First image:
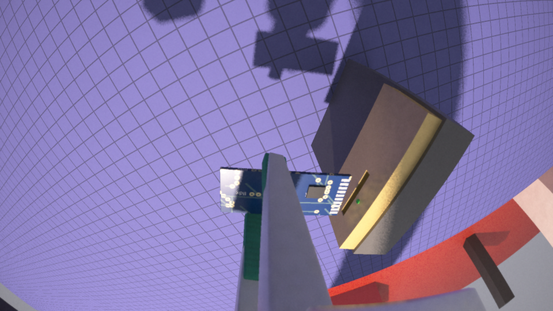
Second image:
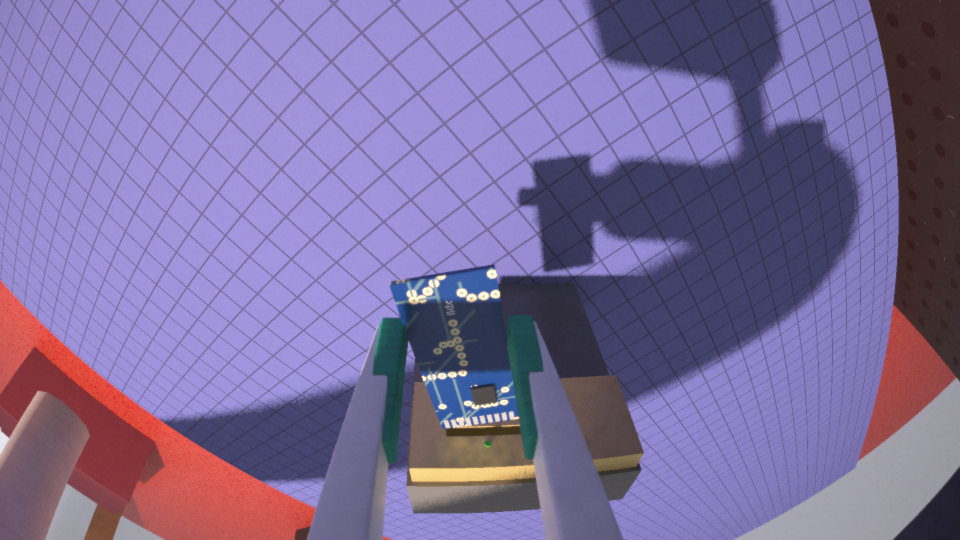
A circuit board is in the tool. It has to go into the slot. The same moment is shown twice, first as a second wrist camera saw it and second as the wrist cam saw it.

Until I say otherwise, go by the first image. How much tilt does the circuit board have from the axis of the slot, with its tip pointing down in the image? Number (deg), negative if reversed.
-8

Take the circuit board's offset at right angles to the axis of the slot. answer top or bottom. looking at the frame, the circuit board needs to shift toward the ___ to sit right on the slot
top

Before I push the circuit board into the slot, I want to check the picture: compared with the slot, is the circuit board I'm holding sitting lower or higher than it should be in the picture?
lower

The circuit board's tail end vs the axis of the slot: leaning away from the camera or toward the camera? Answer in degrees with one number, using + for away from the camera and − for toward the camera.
+7

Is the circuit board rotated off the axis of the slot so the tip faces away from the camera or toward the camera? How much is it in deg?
7 degrees toward
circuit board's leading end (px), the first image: [343, 196]
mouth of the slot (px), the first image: [354, 194]
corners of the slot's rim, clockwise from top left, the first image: [366, 170], [369, 174], [343, 215], [341, 210]
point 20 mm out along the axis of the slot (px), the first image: [312, 186]
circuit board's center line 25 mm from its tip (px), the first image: [285, 194]
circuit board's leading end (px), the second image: [480, 422]
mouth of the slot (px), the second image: [486, 430]
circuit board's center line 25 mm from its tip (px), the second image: [464, 362]
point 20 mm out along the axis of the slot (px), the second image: [490, 386]
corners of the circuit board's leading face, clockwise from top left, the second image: [442, 424], [518, 414], [519, 418], [442, 429]
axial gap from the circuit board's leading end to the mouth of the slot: 0.005 m
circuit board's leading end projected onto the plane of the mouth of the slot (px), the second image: [480, 431]
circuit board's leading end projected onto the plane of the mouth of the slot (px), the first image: [352, 197]

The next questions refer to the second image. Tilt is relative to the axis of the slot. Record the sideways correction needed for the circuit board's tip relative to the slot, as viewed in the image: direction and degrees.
Left, 11°

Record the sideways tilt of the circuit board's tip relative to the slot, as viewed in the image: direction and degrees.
Right, 11°
